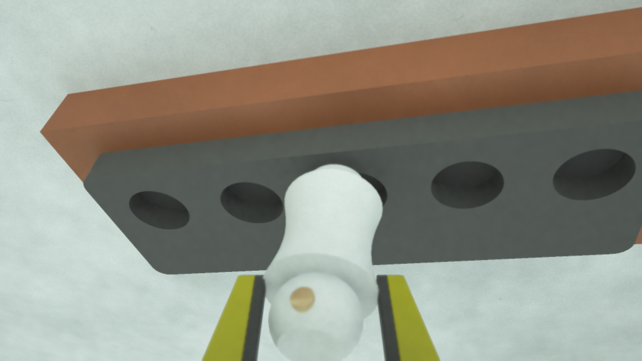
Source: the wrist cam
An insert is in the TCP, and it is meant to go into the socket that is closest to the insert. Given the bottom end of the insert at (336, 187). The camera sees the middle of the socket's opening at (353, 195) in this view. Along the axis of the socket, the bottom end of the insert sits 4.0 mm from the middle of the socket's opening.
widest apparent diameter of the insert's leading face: 59 px
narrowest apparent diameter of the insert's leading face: 44 px
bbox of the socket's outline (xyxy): [320, 172, 387, 216]
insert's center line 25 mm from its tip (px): (326, 251)
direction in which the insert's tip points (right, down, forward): [0.12, -0.64, 0.76]
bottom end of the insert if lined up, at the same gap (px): (353, 205)
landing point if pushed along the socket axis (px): (336, 177)
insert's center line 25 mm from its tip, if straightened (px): (328, 259)
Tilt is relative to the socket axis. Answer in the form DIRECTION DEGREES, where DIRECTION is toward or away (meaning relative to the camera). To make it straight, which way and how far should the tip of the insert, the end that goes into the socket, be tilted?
toward 7
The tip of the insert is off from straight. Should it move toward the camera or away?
toward
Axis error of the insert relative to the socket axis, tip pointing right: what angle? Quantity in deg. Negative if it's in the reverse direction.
2
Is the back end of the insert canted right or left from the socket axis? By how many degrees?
2 degrees left
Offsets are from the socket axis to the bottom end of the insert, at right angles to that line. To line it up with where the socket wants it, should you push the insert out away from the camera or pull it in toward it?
Push out
